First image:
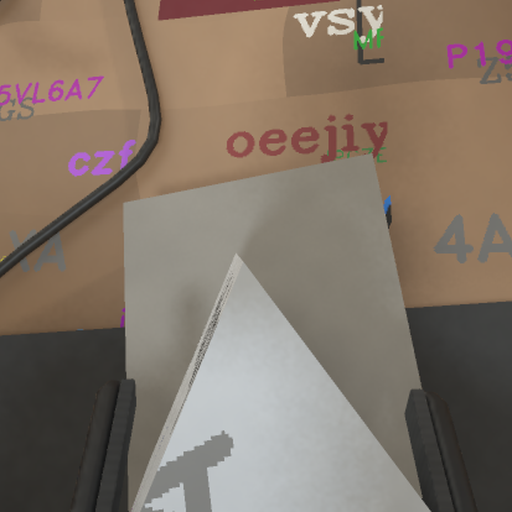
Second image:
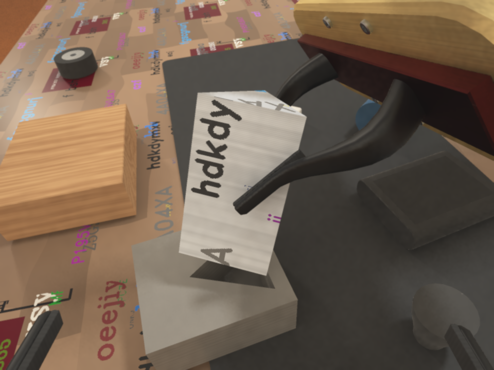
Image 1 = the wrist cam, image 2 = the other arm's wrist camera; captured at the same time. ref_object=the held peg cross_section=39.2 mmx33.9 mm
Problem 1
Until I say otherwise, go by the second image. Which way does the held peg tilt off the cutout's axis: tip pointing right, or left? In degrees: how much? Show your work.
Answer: Tip at (228, 249)
50 mm back along its center line: (247, 147)
If it were straight, that would be at (213, 167)
The difference has a component of 37.9 px right
At about 2.62 px/mm, that's 37.9 / 2.62 = 14.5 mm
Its back end leans asin(14.5 / 50) = 17° that way, so its tip points left
Final answer: left, 17 deg

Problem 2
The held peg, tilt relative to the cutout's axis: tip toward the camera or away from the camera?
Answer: toward

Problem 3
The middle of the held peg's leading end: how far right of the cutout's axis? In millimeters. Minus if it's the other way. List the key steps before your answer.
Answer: Tip at (228, 249), cutout at (236, 261)
Gap along the axis ≈ 11.2 mm
Pushed straight in, it lands at (230, 263)
Its miss has a component of 6.5 px left
Scale that way ≈ 2.08 px/mm
Offset = 6.5 / 2.08 = 3.1 mm
Final answer: -3.1

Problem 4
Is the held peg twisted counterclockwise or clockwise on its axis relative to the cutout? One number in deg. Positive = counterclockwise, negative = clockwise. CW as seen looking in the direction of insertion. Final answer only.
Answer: -1
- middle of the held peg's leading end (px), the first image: (251, 379)
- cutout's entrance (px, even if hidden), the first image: (266, 403)
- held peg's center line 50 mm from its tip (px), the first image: (265, 465)
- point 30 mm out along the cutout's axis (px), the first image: (224, 384)
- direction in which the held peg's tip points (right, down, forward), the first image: [-0.03, 0.16, 0.99]
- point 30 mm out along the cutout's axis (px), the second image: (230, 221)
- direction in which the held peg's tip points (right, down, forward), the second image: [-0.18, 0.89, 0.42]
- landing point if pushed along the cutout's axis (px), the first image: (265, 386)

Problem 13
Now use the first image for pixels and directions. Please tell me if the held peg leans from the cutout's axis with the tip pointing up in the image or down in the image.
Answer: up

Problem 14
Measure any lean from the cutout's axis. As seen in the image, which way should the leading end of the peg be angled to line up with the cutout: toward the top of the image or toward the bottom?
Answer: bottom
